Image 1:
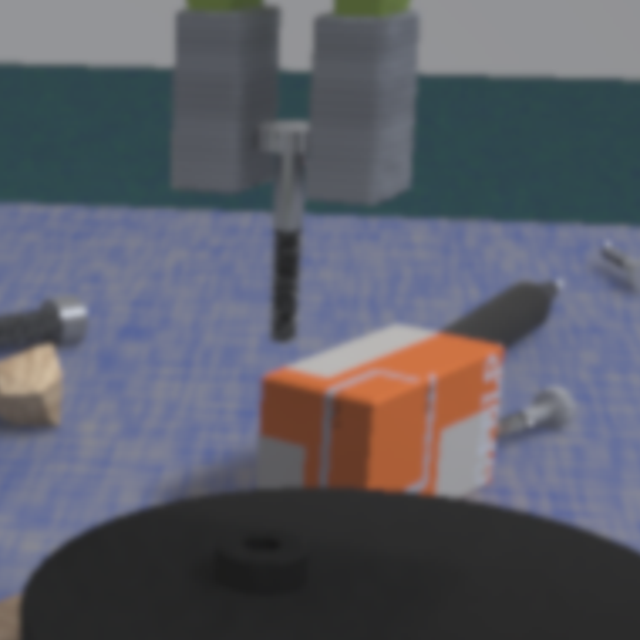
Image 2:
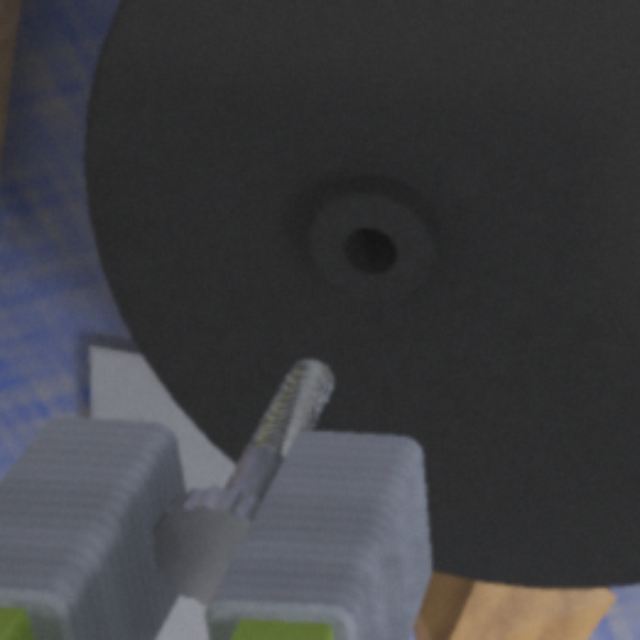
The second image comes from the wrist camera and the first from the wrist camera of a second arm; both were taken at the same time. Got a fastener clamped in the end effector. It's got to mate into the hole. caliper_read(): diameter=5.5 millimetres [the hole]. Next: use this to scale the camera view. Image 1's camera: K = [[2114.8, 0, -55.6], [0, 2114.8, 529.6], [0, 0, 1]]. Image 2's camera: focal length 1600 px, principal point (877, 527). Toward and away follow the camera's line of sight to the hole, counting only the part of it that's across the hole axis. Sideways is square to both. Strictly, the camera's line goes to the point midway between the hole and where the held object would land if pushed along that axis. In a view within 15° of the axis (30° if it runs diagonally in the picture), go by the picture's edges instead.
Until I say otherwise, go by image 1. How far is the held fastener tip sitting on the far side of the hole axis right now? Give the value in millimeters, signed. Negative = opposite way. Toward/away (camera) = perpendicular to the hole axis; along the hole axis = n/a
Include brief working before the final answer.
Image 1: tip at (283, 339), hole at (261, 544)
Image 2: tip at (312, 377), hole at (370, 251)
Let g be the gap along the axis, d the offset away from image 1's camera, and s the offset to the right in image 1
s ≈ 1.4 mm
In image 1 it looks 27.5 mm out along the axis: 0.93 g + 0.37 d = 27.5
In image 2 it looks 12.5 mm out along the axis: 0.5 g - 0.61 d - 0.61 s = 12.5
Solving: g = 28.9 mm, d = 1.8 mm
Answer: 1.8
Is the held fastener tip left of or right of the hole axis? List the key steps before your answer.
Tip at (283, 339), hole at (261, 544)
Gap along the axis ≈ 28.9 mm
Pushed straight in, it lands at (271, 539)
Its miss has a component of 10.0 px right
Scale that way ≈ 7.28 px/mm
Offset = 10.0 / 7.28 = 1.4 mm
Answer: Right
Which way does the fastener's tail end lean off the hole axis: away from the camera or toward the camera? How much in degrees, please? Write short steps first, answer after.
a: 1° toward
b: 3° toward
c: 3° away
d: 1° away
Tip at (283, 339)
20 mm back along its center line: (289, 191)
If it were straight, that would be at (291, 192)
The difference has a component of 1.8 px away from the camera
At about 1.67 px/mm, that's 1.8 / 1.67 = 1.1 mm
Its tail end leans asin(1.1 / 20) = 3° that way, so its tip points toward the camera
Answer: c
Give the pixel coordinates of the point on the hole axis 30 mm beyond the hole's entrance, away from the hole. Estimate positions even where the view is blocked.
(272, 335)
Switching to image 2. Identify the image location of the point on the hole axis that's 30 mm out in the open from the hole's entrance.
(305, 403)
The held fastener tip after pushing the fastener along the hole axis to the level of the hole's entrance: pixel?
(374, 233)
